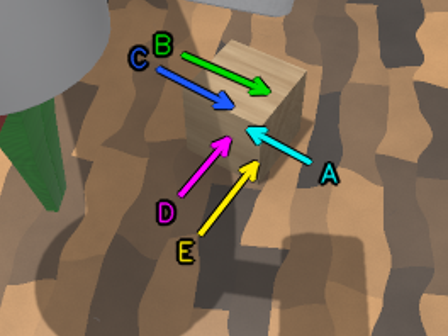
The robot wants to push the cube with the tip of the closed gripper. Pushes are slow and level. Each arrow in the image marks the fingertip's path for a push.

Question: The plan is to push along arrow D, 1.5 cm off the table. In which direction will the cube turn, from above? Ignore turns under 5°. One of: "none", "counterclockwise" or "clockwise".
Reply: none
